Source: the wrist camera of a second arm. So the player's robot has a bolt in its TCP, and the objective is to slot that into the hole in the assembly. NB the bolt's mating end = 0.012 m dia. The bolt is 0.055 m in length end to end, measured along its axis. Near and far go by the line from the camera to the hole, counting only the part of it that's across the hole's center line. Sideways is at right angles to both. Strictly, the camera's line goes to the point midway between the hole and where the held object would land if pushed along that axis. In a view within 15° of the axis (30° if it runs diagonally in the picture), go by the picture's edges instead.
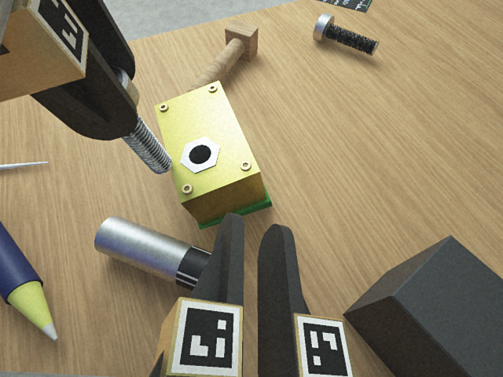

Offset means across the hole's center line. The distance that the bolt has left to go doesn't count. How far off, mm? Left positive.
19 mm
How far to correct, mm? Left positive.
-19 mm
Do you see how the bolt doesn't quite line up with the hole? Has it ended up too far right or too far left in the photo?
It's ended up too far left.
